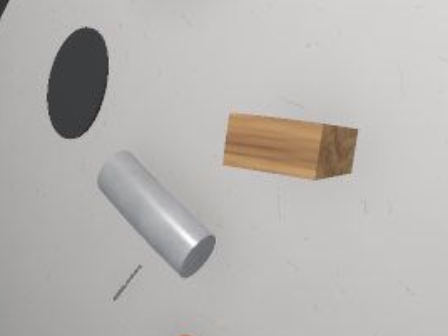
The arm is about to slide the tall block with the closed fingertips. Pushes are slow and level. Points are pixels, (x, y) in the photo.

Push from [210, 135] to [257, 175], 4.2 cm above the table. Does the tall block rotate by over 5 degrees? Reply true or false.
true
